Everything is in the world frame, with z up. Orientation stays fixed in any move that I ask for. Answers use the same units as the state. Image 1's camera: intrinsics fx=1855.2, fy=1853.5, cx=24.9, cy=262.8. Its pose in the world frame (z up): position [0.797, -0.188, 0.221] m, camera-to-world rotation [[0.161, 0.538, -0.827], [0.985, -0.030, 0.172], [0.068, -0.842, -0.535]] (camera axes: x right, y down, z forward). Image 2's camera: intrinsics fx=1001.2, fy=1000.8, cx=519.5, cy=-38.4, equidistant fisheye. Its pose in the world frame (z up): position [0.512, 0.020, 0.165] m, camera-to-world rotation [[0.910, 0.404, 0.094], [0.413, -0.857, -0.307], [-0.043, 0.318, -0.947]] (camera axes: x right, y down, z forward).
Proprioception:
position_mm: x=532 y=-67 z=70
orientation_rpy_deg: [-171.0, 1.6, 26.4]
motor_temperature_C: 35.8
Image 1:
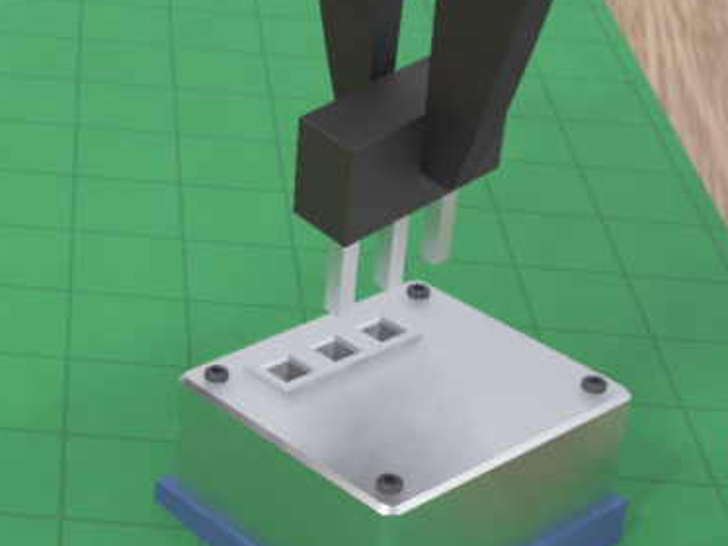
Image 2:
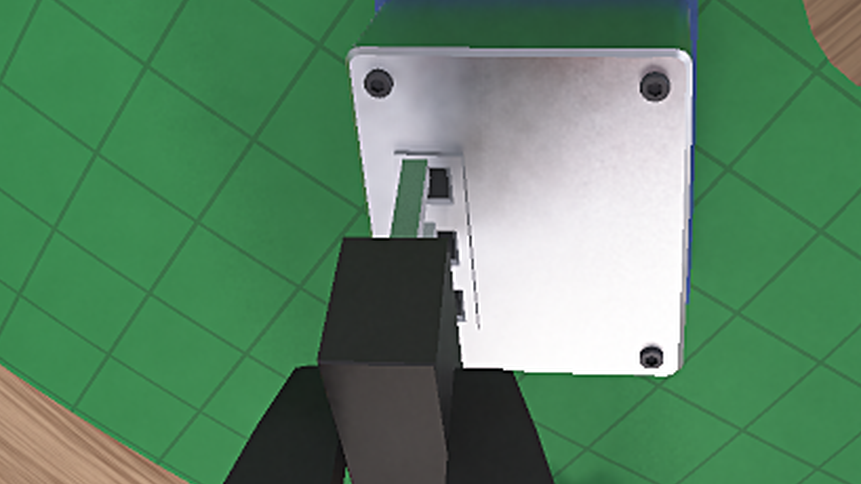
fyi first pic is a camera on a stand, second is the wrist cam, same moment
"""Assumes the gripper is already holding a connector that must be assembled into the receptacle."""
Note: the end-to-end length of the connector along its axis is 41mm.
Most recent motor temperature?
35.8 C

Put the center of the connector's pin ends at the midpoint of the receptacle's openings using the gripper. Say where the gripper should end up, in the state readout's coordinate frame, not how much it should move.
x=537 y=-77 z=59
